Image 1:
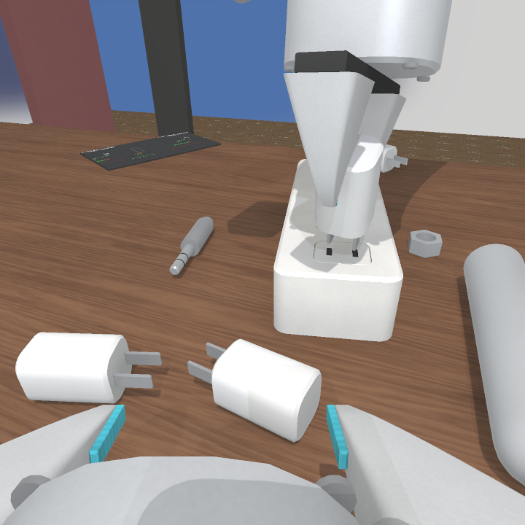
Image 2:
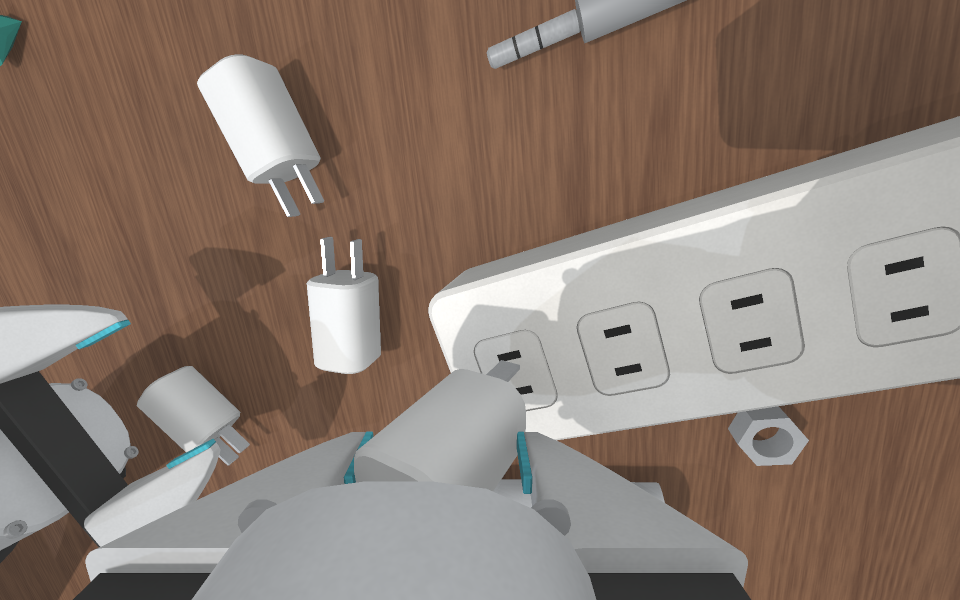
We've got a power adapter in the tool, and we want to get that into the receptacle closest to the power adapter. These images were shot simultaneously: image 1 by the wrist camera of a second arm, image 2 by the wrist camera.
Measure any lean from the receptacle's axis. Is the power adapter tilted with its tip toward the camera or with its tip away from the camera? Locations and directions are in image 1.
It's tilted 18° with its tip away from the camera.
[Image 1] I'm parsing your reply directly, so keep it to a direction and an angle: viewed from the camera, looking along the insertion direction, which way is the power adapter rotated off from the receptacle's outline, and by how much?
clockwise 19°
